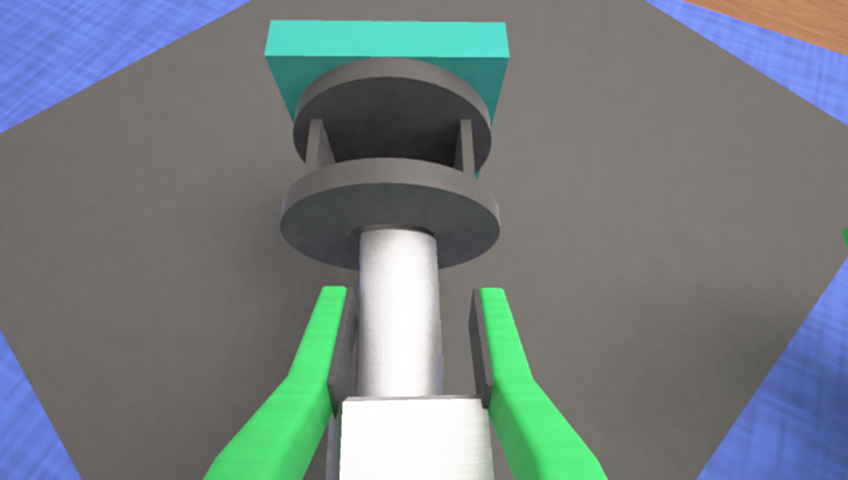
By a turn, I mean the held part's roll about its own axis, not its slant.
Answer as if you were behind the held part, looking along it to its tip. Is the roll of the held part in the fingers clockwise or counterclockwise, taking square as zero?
clockwise
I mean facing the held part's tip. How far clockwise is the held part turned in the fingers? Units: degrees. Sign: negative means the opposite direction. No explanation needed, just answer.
-16
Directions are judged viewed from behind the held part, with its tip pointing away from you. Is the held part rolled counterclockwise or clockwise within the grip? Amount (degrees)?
clockwise, 16°
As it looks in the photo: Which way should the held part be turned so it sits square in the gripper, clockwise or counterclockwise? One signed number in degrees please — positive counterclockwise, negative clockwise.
16
